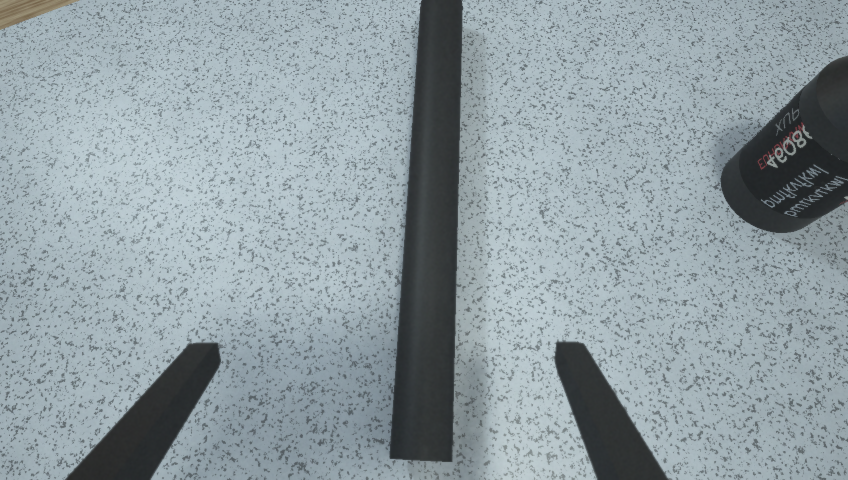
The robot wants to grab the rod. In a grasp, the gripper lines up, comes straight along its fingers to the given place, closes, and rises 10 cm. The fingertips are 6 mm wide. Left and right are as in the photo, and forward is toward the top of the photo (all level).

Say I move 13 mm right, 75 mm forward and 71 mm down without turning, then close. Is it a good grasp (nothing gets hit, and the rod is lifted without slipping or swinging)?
Yes.

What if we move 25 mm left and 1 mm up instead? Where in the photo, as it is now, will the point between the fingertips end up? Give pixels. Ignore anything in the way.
[278, 350]

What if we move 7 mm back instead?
[385, 381]

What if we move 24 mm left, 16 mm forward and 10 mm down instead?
[299, 295]

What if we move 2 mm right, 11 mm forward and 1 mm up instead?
[394, 302]
